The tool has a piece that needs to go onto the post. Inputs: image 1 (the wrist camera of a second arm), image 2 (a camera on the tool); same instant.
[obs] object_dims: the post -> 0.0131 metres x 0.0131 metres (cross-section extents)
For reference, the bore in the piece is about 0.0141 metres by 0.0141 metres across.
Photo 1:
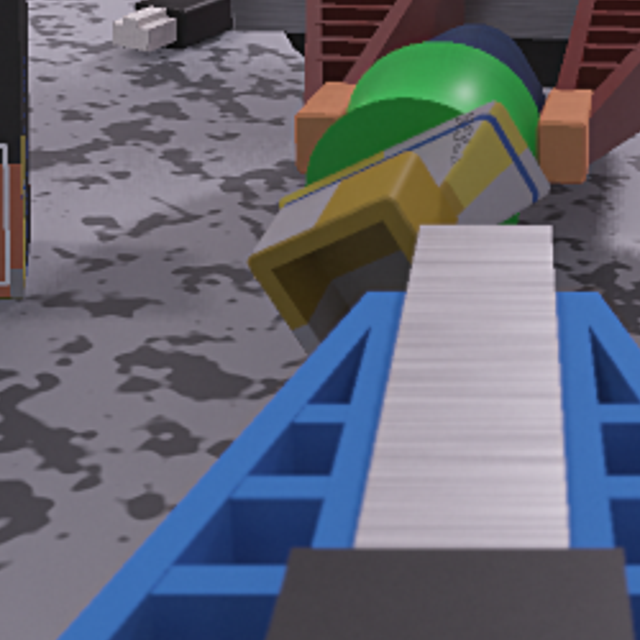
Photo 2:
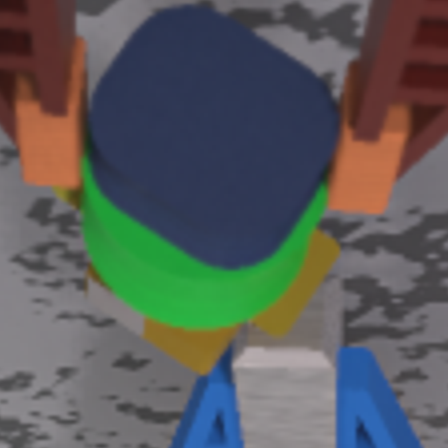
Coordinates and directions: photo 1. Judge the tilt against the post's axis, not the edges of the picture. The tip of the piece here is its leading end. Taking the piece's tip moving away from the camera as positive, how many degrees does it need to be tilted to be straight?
-10°
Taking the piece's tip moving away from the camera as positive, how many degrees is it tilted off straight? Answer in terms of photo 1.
10°
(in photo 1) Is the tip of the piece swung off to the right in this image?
No.
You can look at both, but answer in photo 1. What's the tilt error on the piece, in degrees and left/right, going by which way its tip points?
7° left
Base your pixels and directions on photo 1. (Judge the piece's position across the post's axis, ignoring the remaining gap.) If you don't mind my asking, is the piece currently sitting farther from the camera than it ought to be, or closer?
farther
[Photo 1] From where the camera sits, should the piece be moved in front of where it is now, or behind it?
in front
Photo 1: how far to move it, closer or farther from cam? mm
closer, 5.6 mm
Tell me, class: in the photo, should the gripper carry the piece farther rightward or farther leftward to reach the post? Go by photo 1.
It should carry it farther rightward.
